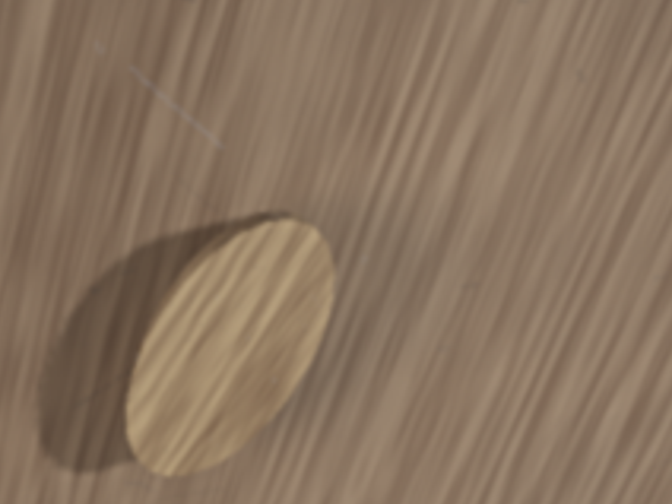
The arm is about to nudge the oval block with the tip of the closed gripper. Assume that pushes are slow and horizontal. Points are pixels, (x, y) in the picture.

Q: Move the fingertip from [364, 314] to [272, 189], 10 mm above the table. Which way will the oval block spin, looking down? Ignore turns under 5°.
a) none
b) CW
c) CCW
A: c
